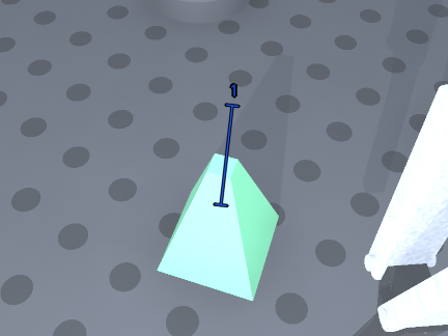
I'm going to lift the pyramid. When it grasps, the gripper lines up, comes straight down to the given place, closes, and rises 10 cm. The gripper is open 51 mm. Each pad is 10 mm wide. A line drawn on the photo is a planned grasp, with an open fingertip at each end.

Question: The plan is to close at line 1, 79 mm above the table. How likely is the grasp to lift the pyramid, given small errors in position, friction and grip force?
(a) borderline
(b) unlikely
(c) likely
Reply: b
